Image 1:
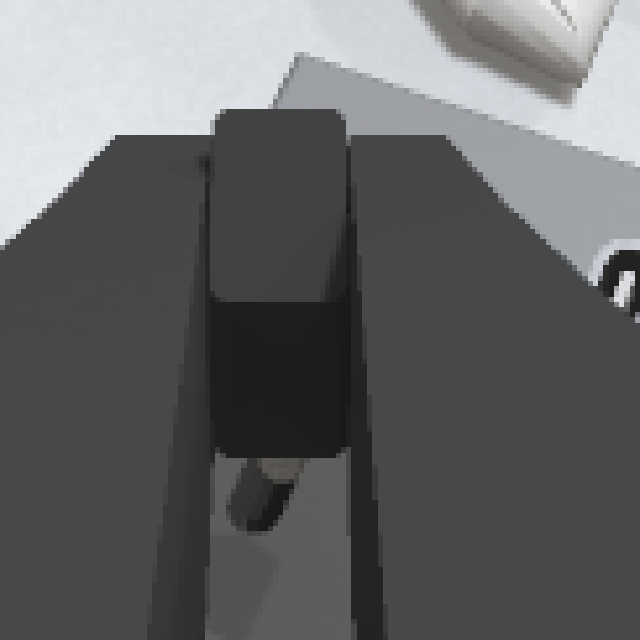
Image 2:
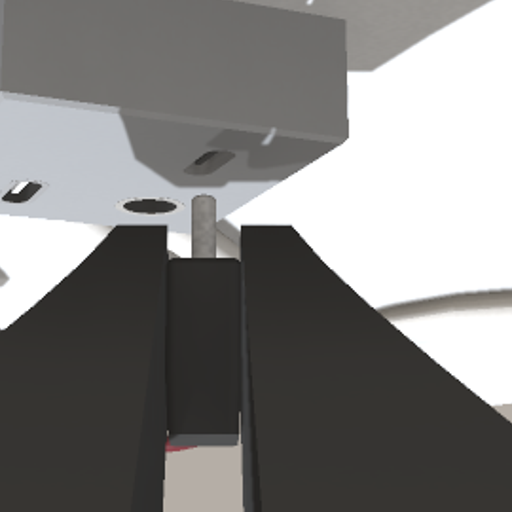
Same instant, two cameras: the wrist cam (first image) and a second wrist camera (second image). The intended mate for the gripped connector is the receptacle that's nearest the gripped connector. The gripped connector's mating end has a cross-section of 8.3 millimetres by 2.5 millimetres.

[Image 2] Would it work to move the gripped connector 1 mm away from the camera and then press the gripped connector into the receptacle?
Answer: No. That move goes the wrong way. Twist the gripped connector 22° clockwise, as seen from its tail end. Move the gripped connector 1 mm towards the camera. Then slide it straight in.

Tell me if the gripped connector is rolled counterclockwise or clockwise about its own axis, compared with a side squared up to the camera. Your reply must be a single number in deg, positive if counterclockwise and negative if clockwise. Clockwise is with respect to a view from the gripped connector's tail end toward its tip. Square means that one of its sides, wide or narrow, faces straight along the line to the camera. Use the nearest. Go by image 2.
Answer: 0
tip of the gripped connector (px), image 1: (281, 419)
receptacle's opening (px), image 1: (273, 466)
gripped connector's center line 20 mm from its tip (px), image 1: (279, 245)
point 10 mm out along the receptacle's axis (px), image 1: (272, 389)
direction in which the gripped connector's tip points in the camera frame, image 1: [0.00, 0.56, 0.83]
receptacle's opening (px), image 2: (209, 163)
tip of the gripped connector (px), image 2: (204, 205)
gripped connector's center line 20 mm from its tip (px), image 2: (203, 397)
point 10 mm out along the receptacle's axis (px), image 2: (208, 256)
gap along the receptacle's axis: 4 mm
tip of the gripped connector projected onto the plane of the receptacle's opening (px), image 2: (204, 166)
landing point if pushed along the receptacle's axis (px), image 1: (282, 451)

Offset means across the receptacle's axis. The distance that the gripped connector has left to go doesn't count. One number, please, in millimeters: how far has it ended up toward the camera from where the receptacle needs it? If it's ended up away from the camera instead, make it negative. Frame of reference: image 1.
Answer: -1 mm

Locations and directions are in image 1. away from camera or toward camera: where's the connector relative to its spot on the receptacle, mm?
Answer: away from camera, 1 mm
